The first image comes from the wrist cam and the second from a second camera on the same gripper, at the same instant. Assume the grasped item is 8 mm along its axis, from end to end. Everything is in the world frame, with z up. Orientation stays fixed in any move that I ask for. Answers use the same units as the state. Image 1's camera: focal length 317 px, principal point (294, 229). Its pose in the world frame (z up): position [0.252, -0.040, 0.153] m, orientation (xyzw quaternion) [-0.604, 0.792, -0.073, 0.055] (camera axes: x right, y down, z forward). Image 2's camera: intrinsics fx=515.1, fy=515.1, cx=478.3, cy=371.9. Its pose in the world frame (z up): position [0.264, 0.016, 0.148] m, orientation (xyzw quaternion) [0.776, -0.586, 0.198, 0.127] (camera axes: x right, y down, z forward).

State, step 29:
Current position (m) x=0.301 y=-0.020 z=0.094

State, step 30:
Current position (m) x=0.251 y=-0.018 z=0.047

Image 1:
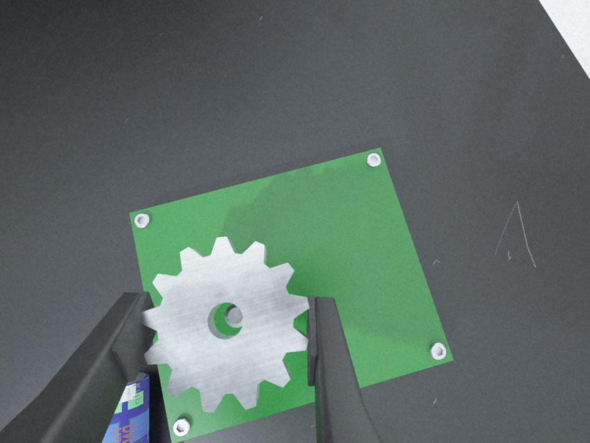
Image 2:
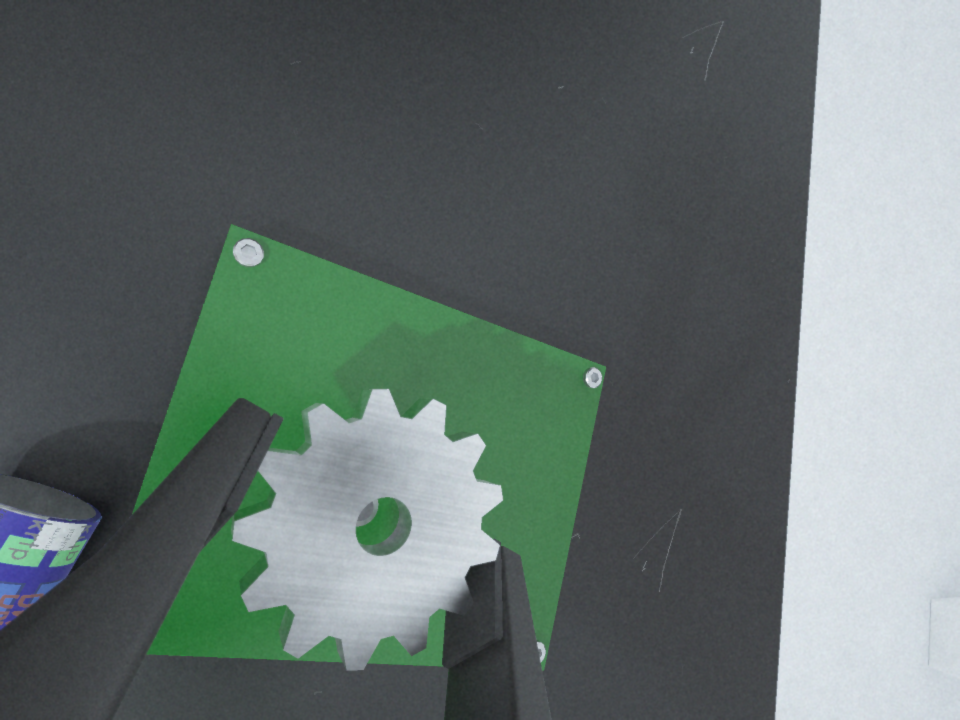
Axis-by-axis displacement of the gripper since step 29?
x=-0.050 y=0.002 z=-0.047
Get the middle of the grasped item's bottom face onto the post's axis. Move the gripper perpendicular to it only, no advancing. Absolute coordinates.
x=0.251 y=-0.018 z=0.047
